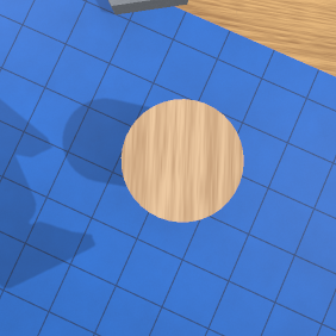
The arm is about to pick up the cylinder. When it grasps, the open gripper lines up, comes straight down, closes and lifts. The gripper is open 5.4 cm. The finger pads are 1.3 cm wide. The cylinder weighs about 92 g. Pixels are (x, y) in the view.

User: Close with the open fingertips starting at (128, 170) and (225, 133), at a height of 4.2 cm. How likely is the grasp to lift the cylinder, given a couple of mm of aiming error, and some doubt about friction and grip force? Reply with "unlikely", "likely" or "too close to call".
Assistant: too close to call
